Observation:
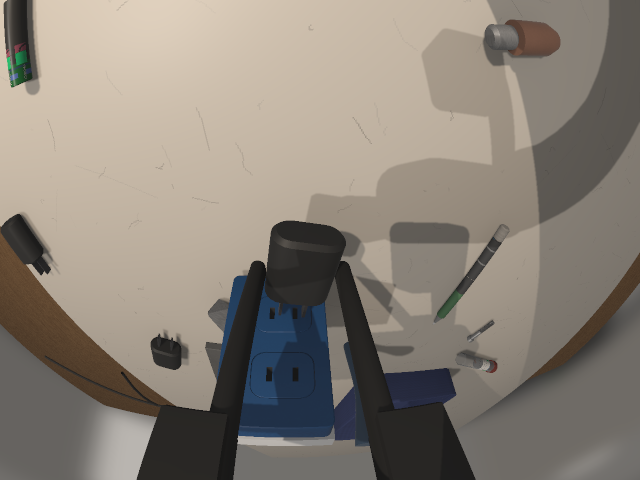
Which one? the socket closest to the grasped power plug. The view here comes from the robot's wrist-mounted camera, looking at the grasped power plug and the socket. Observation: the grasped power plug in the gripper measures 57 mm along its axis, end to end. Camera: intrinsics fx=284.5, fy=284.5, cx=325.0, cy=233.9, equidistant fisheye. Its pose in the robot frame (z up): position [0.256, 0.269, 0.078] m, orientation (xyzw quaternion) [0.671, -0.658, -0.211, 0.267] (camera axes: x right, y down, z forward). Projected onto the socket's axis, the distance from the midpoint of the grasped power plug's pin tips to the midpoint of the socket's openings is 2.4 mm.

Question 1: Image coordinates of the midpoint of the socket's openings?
(283, 313)
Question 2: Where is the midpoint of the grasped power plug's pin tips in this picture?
(291, 312)
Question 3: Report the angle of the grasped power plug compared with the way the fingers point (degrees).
73°
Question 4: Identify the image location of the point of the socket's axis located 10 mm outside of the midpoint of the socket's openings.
(282, 302)
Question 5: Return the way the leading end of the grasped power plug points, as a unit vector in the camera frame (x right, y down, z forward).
[-0.22, 0.76, 0.61]
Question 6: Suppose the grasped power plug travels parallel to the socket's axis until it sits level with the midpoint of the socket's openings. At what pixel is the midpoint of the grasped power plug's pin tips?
(291, 314)
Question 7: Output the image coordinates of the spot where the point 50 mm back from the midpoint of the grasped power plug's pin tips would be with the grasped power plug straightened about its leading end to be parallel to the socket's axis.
(286, 243)
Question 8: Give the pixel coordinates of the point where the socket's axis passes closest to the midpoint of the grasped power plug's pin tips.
(283, 310)
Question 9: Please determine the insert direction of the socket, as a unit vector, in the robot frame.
[-1.00, 0.00, 0.00]
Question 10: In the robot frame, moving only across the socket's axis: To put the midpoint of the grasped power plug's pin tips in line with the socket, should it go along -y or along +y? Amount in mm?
+y, 4.4 mm
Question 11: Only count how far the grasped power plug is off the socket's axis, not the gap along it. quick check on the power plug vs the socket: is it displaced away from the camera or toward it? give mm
toward the camera, 1.4 mm
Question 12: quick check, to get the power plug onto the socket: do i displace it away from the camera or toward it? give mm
away from the camera, 1.4 mm
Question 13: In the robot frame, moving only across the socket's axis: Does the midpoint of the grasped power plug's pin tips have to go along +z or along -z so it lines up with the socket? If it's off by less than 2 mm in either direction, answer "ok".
ok
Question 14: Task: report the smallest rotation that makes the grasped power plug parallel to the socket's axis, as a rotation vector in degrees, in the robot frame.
[0, 0, 10]
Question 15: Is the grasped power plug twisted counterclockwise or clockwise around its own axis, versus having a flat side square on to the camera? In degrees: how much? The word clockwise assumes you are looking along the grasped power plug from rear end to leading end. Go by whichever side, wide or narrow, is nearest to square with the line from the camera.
Counterclockwise, 10°
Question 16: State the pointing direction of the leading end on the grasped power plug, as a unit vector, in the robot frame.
[-0.98, 0.17, 0.00]
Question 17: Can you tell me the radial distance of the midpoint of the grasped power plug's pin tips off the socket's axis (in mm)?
4.5 mm
